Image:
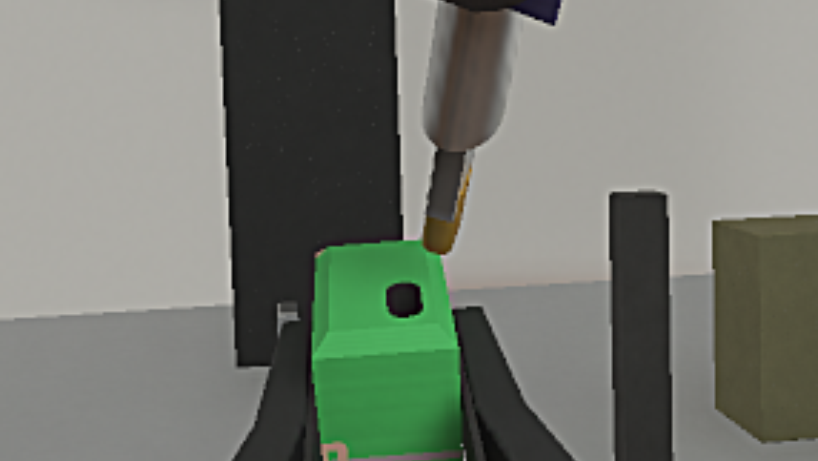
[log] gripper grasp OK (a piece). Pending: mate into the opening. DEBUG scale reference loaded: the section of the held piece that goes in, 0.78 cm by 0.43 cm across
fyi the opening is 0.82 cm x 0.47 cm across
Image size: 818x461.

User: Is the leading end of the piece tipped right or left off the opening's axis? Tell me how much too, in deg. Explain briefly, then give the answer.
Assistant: Leading end at (440, 234)
30 mm back along its center line: (474, 50)
If it were straight, that would be at (430, 19)
The difference has a component of 39.5 px right
At about 8.53 px/mm, that's 39.5 / 8.53 = 4.6 mm
Its rear end leans asin(4.6 / 30) = 9° that way, so its leading end points left
=> Left, 9°
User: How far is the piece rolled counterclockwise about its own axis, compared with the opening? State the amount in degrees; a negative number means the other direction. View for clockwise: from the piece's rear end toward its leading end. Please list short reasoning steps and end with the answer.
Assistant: Across its leading end, its midline runs from (425, 230) to (455, 238)
Matched to the opening, that would run from (424, 233) to (456, 235)
So it's rolled about 20° clockwise
=> -20
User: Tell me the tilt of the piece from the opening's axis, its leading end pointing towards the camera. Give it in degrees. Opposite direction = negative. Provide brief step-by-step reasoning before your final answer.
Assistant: If it were straight, the piece would be seen about 60° from end-on
It's seen about 45° from end-on
Its rear end leans 60 - 45 = 15° towards the camera, so its leading end points away from the camera
=> -15
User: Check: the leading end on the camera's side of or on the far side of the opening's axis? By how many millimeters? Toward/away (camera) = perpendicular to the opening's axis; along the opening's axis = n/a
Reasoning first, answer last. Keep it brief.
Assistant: Leading end at (440, 234), opening at (404, 299)
Gap along the axis ≈ 9.6 mm
Pushed straight in, it lands at (443, 294)
Its miss has a component of 2.5 px away from the camera
Scale that way ≈ 4.09 px/mm
Offset = 2.5 / 4.09 = 0.6 mm
=> Far side, 0.6 mm
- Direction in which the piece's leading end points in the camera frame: [-0.08, 0.77, 0.63]
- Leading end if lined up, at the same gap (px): (400, 238)
